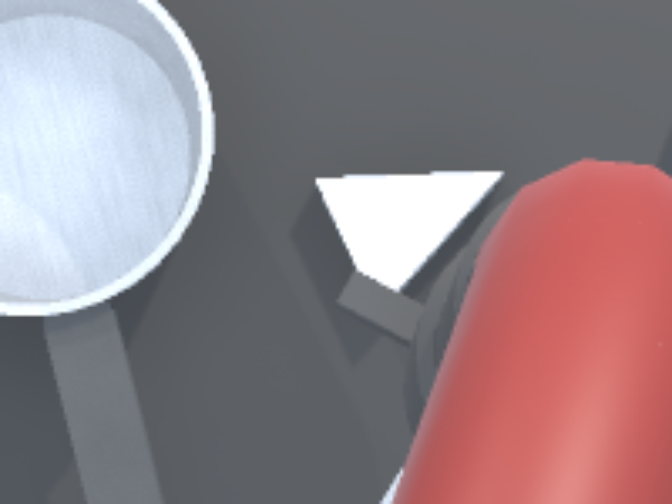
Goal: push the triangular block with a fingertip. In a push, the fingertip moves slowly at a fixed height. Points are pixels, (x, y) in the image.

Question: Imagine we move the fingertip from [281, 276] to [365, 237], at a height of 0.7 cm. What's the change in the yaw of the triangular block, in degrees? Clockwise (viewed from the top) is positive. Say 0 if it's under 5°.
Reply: 0
